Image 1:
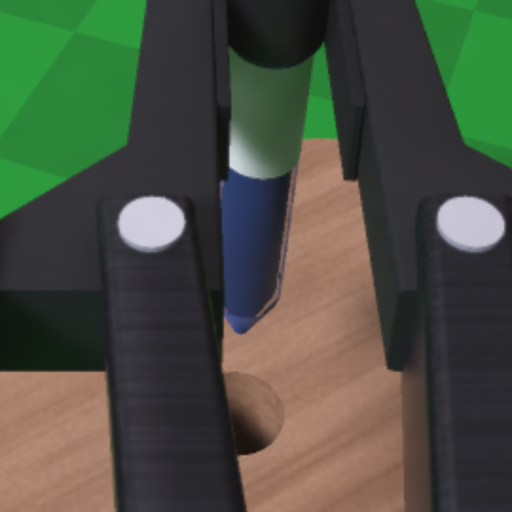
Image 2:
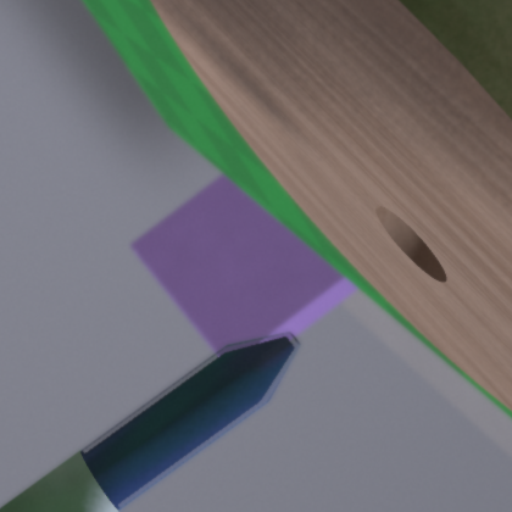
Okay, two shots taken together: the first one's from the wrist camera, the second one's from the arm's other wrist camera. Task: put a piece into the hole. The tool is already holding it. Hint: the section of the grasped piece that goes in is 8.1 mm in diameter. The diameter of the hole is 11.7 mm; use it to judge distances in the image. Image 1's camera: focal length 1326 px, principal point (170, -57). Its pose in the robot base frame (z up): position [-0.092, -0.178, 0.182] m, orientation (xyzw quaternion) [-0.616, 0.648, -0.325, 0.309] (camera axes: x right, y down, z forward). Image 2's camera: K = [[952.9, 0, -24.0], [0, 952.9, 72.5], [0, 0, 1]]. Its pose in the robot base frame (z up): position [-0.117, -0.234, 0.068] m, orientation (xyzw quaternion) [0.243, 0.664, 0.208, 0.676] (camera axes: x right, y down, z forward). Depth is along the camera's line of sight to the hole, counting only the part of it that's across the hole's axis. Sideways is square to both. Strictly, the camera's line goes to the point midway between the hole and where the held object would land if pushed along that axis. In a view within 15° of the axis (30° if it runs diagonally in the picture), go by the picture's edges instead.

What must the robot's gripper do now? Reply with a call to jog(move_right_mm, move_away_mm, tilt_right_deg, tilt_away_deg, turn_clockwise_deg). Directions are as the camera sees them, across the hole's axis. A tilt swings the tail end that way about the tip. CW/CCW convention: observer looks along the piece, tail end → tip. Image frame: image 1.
jog(0.1, 1.3, -2, 1, 0)

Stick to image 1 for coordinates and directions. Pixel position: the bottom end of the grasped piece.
(240, 326)

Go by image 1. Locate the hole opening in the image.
(236, 412)

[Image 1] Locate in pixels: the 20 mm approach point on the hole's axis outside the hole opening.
(242, 309)

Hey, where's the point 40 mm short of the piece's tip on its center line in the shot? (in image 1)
(268, 71)

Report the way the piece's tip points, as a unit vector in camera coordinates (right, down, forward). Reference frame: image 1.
[-0.03, 0.79, 0.62]

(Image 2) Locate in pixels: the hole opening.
(410, 243)

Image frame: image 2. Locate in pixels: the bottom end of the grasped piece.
(295, 338)

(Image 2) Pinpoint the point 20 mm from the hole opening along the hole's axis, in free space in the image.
(281, 341)

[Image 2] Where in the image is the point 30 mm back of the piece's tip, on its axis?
(96, 482)

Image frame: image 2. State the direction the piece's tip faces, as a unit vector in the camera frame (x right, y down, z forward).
[0.82, -0.58, 0.02]

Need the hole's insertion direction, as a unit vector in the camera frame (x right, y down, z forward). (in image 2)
[0.80, -0.60, 0.00]

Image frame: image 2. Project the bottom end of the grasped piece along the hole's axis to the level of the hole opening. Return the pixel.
(415, 246)

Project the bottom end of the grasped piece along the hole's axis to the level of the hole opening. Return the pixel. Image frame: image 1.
(235, 422)

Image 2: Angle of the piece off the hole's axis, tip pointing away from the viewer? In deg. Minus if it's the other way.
2.1

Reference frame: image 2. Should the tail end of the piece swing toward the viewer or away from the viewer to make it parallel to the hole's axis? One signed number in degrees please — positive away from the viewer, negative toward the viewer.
2.1

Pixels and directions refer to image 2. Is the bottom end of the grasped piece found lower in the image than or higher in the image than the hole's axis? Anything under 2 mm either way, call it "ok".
ok
